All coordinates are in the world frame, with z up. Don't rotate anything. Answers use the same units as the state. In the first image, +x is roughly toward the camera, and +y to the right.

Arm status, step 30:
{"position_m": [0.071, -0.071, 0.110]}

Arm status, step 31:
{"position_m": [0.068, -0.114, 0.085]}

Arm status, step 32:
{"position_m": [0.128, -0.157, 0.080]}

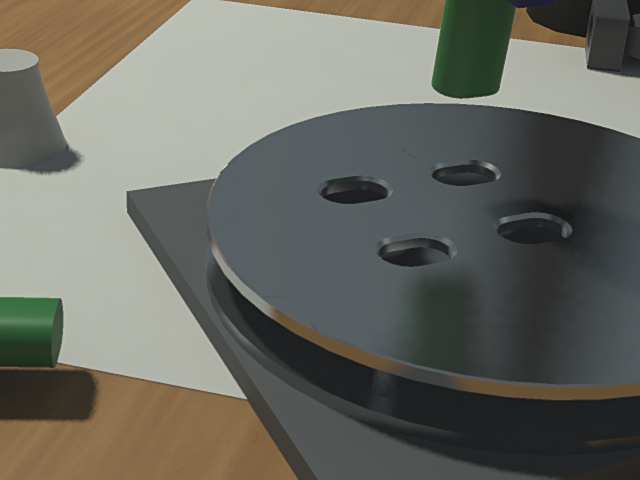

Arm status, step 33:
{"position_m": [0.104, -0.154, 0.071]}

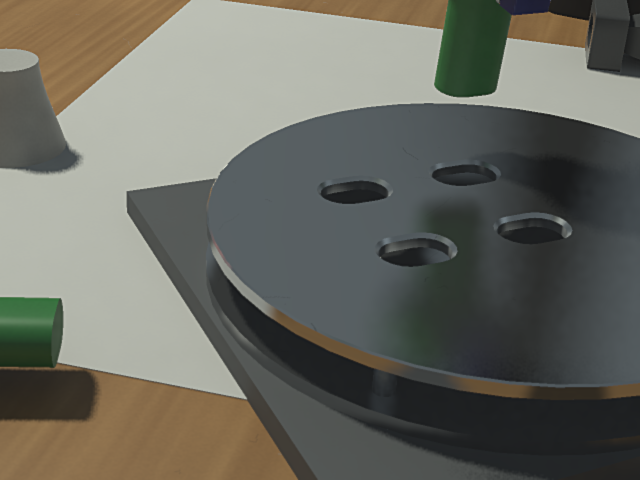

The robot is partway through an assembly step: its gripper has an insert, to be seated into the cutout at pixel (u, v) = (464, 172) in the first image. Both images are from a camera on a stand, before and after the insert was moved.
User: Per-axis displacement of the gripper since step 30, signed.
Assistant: [0.033, -0.083, -0.039]

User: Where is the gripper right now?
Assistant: [0.104, -0.154, 0.071]
